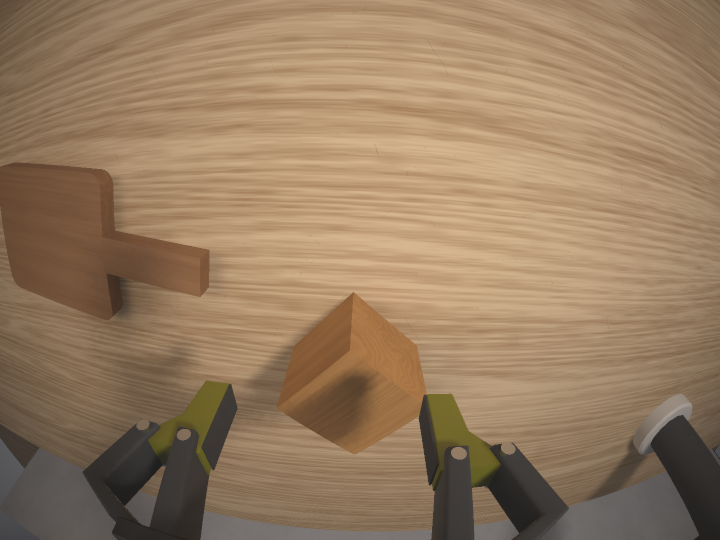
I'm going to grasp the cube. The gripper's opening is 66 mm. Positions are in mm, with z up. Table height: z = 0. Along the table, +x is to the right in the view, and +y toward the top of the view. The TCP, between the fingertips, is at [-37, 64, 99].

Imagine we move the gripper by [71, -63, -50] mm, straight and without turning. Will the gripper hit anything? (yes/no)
yes

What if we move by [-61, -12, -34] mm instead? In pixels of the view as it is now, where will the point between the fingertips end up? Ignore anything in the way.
[207, 361]

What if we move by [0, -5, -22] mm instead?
[331, 373]
